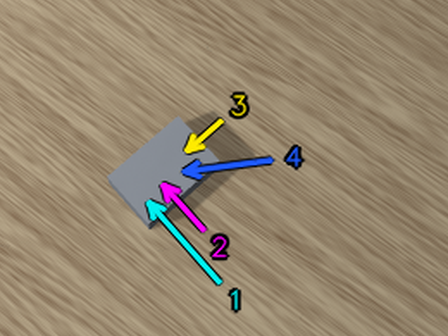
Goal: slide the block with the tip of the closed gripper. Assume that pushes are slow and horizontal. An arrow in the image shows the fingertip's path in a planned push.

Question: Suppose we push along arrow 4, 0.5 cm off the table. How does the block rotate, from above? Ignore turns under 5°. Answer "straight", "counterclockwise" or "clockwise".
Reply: straight
